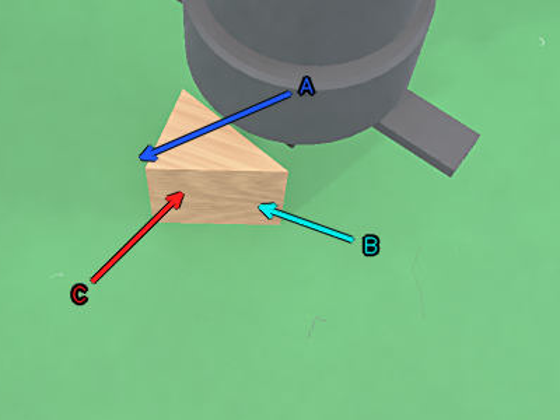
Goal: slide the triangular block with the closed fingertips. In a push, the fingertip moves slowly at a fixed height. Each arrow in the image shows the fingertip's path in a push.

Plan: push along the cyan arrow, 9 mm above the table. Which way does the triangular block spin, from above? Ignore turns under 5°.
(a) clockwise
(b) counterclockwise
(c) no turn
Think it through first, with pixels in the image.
The push goes from [351, 239] to [261, 207].
In the image, it goes mostly left.
The center of mass is at [205, 172]. Projected to the push's height, it's at [206, 187].
The push's line passes through the center of mass.
Pushing left, through the center of mass, slides it with almost no turn.
Answer: c
